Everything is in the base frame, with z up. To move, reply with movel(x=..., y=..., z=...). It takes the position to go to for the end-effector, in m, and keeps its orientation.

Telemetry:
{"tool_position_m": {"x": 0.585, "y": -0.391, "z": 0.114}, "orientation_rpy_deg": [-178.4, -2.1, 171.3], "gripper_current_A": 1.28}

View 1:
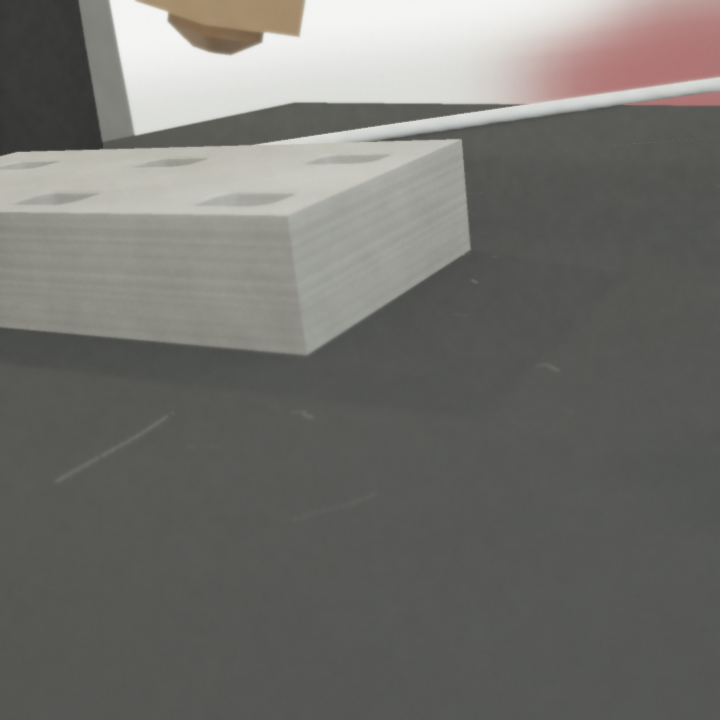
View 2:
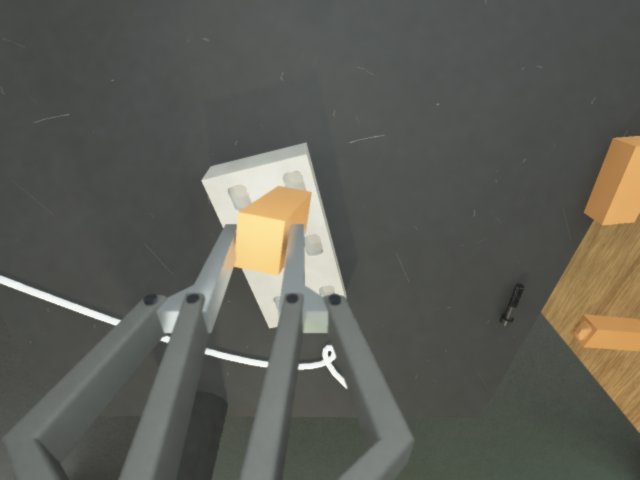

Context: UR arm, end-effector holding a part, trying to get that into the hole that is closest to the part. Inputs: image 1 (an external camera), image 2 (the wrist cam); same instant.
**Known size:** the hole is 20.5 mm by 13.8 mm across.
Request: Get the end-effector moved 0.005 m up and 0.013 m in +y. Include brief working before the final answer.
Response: Now at {"x": 0.585, "y": -0.391, "z": 0.114}
Move by {"x": 0.000, "y": 0.013, "z": 0.005}
x: 0.585 + 0.000 = 0.585
y: -0.391 + 0.013 = -0.378
z: 0.114 + 0.005 = 0.119
Final answer: movel(x=0.585, y=-0.378, z=0.119)
